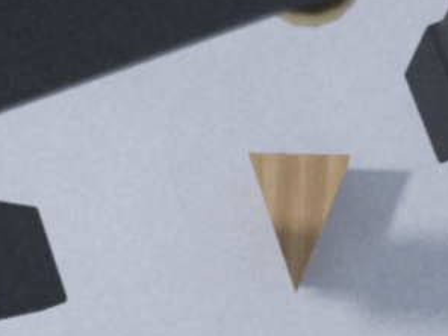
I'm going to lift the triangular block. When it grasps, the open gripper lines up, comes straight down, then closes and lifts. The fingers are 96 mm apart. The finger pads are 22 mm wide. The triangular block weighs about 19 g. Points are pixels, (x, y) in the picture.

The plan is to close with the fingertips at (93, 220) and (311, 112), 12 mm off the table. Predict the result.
A finger catches its edge, and pushes it aside.
